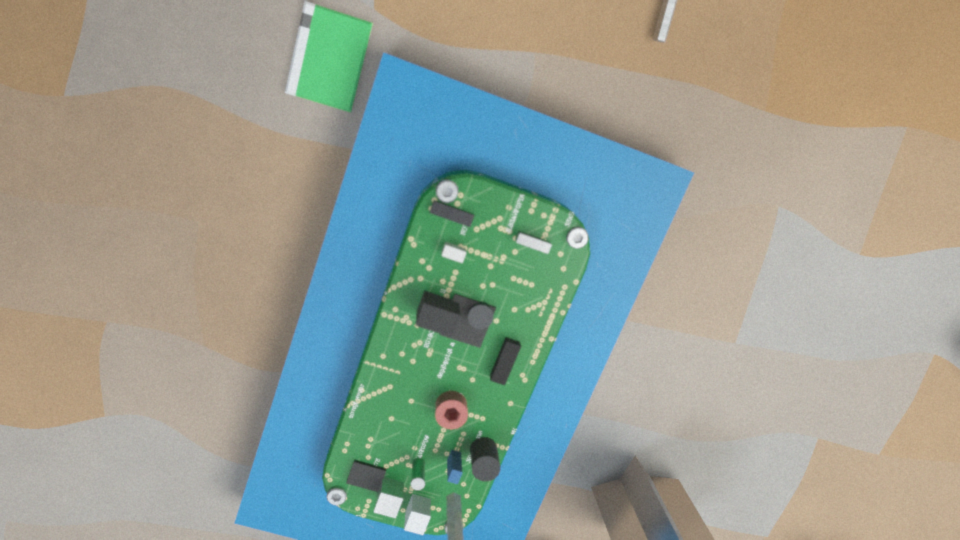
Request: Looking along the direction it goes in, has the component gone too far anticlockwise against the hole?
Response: Yes
